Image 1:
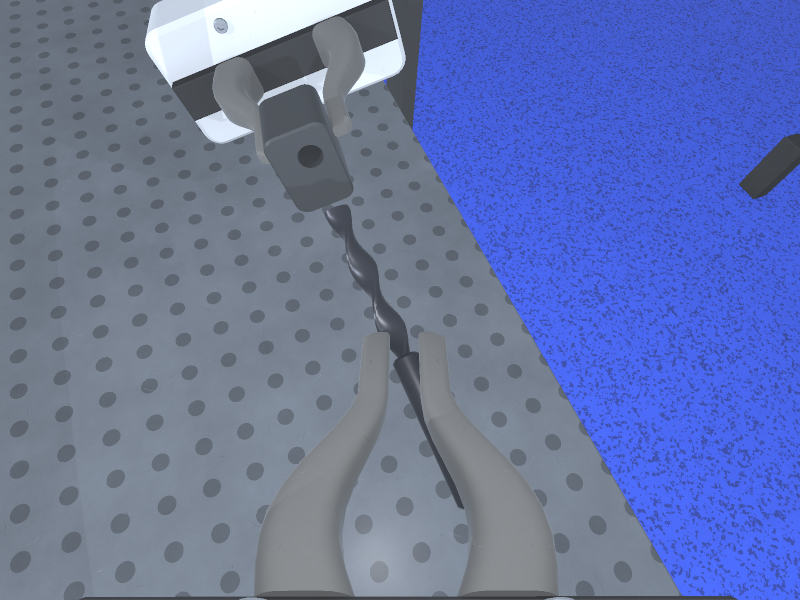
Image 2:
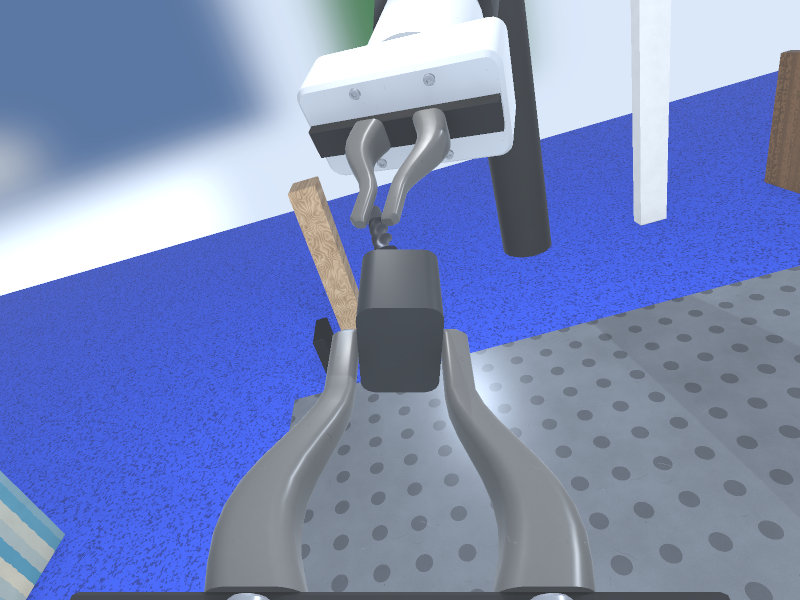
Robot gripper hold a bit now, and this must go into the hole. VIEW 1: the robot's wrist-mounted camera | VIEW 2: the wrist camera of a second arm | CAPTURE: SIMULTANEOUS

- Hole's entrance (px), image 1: [310, 156]
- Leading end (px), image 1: [336, 209]
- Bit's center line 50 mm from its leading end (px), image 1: [415, 378]
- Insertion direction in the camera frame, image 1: [-0.25, -0.75, 0.61]
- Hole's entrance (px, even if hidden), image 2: [393, 277]
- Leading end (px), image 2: [385, 251]
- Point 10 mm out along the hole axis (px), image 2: [393, 255]
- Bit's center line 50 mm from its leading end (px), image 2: [376, 223]
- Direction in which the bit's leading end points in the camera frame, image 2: [0.10, 0.32, -0.94]
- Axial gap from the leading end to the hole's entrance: 19.6 mm
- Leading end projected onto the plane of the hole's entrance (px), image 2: [384, 292]
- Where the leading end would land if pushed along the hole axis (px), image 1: [325, 167]
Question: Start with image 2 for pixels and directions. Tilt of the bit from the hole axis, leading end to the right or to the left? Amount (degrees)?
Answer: Right, 5°
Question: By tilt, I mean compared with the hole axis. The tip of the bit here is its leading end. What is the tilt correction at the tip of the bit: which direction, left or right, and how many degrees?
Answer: Left, 5°
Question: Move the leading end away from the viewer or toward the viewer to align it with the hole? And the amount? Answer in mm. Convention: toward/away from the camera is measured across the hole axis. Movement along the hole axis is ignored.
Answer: Toward, 5.1 mm
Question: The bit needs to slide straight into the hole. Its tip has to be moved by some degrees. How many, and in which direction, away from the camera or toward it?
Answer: 21 degrees, away from the camera.
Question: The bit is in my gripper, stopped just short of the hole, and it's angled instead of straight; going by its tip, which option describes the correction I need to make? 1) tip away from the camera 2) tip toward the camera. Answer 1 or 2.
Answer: 1
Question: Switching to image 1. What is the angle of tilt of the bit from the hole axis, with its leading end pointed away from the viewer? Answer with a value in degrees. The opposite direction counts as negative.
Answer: -20
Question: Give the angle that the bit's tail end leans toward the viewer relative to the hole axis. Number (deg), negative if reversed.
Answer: -20
